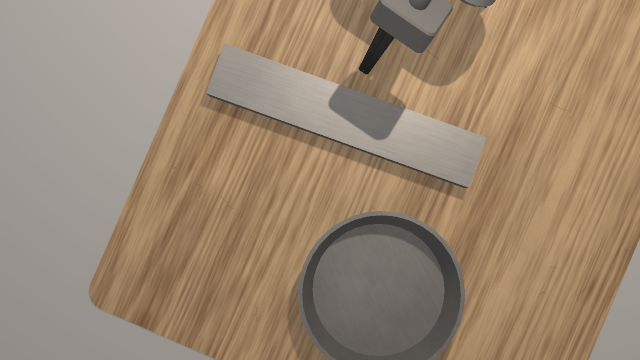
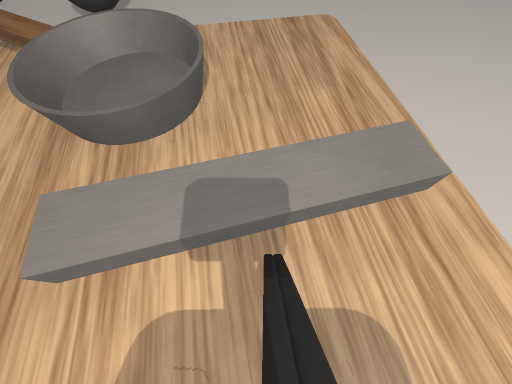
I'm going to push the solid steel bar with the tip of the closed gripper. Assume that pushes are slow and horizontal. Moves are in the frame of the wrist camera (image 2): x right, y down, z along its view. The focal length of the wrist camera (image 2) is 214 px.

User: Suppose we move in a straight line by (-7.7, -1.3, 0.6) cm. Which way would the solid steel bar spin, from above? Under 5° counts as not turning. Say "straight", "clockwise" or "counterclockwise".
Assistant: clockwise
